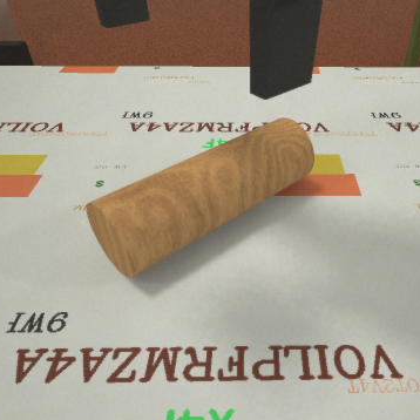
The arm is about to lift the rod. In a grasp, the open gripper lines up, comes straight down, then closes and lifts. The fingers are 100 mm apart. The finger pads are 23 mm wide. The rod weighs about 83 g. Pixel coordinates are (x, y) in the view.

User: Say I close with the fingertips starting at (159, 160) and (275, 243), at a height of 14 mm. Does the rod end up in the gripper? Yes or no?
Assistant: Yes
